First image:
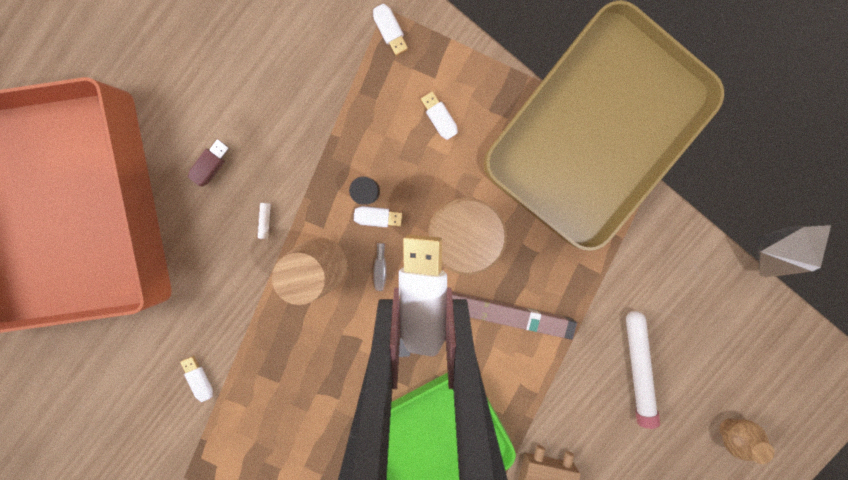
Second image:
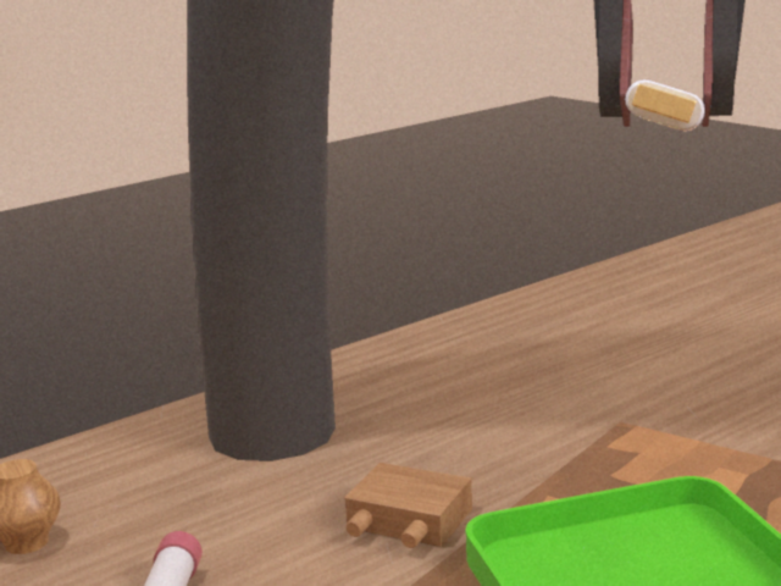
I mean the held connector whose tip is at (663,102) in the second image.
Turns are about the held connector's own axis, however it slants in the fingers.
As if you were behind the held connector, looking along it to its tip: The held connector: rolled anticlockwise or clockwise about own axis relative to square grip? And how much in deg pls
anticlockwise, 18°
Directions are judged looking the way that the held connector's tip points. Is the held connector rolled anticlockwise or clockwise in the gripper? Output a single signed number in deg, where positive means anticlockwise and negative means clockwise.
18
